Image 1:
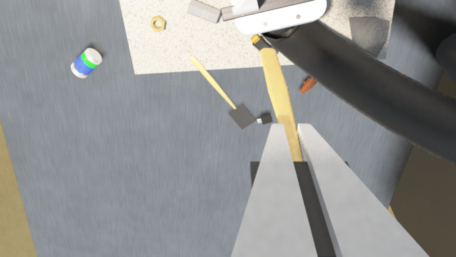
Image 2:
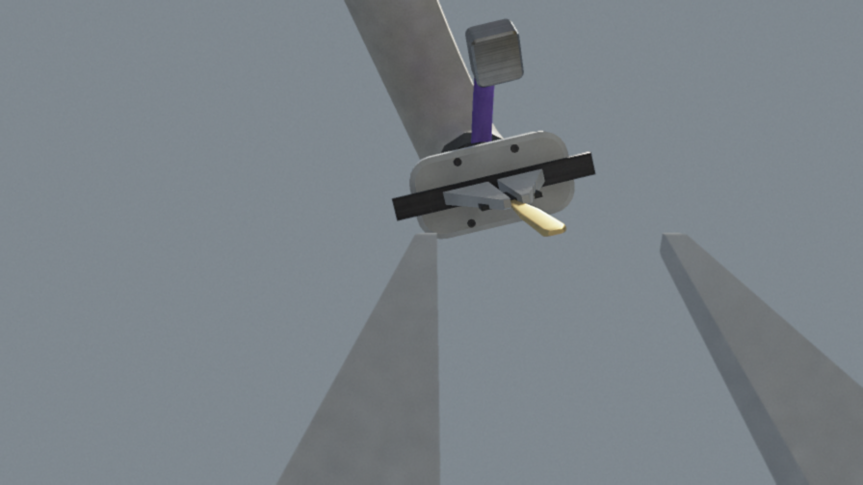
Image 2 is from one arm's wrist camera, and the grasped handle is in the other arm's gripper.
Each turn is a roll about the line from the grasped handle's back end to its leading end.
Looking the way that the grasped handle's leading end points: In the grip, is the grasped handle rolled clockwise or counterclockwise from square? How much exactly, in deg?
0°
